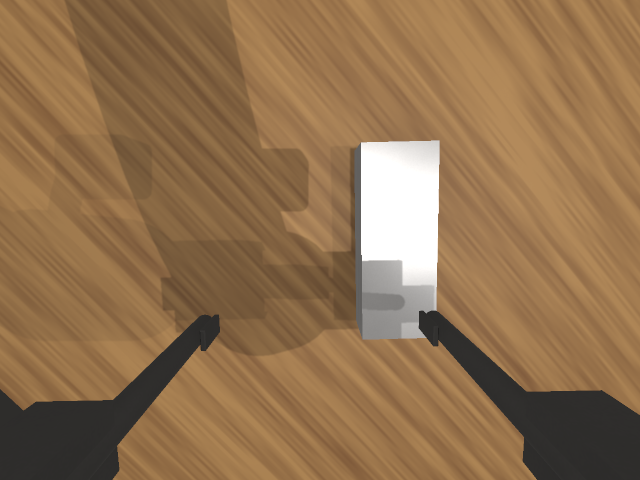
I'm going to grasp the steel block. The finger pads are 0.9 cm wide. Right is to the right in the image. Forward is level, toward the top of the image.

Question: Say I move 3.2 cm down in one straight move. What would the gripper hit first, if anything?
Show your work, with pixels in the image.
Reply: Path of the gripper's tip: (319, 321) to (319, 301)
Height above the table: 5.5 cm to 2.3 cm
After 2.5 cm, a finger hits the steel block at (405, 296).
Answer: The steel block
